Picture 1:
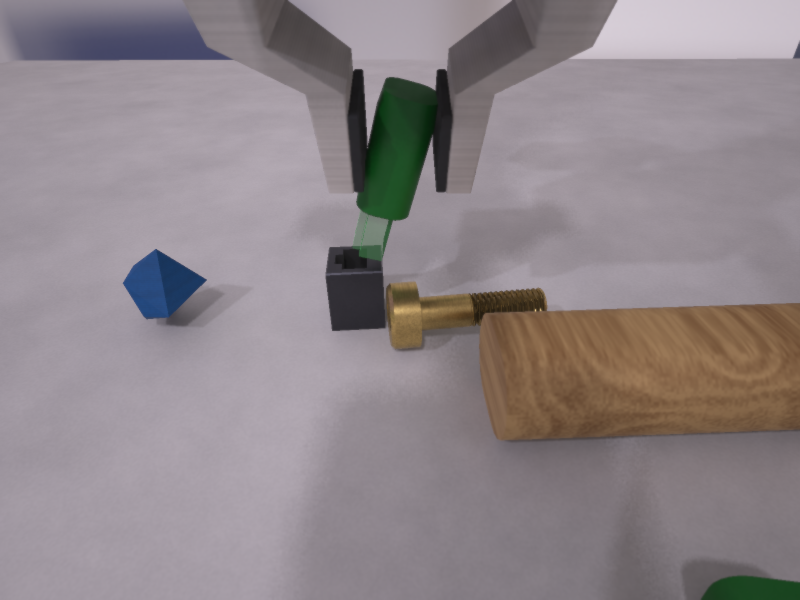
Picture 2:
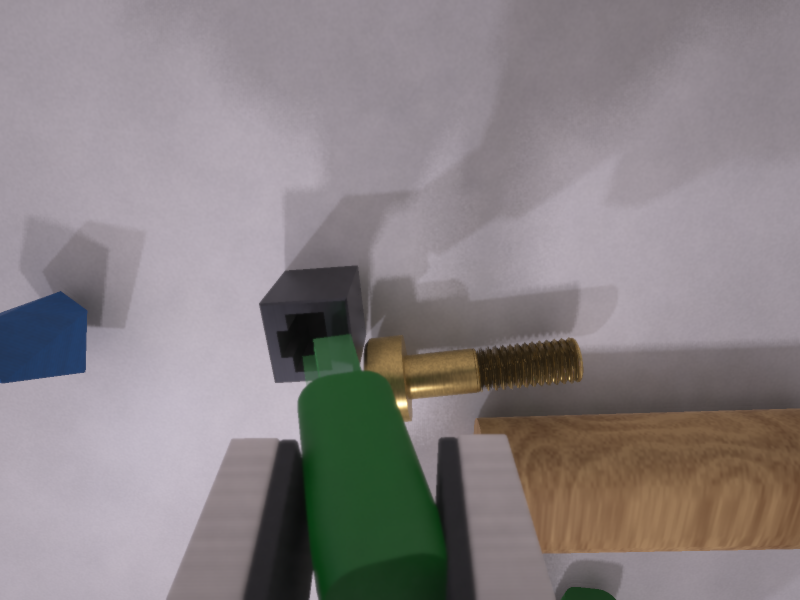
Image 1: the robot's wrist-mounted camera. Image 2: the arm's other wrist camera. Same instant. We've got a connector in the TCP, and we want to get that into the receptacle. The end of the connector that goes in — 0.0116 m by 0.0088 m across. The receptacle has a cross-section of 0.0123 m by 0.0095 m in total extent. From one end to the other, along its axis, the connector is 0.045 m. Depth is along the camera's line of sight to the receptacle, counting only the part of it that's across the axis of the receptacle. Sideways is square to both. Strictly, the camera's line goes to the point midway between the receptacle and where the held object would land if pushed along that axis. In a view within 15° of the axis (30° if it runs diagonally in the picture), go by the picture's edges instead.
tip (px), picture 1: (371, 248)
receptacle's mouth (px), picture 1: (354, 258)
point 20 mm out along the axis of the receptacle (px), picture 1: (349, 194)
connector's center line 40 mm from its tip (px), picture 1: (406, 112)
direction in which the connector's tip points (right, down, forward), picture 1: [-0.24, 0.75, 0.62]
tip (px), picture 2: (334, 362)
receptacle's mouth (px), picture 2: (309, 342)
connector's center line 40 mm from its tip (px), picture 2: (379, 562)
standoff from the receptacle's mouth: 4 mm
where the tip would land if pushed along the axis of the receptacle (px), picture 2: (337, 351)
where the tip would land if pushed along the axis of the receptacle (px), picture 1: (372, 261)

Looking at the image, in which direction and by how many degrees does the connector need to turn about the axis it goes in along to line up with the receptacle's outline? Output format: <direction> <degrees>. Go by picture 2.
counterclockwise 3.6

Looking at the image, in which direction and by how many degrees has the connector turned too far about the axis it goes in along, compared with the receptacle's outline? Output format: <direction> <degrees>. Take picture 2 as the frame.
clockwise 3.6

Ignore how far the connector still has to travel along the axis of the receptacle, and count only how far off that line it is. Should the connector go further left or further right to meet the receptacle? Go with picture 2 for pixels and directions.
left

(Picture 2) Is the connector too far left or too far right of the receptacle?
right

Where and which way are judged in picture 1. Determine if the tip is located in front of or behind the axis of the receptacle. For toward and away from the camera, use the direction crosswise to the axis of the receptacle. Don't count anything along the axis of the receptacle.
in front

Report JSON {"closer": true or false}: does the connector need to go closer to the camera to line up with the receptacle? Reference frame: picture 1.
{"closer": false}
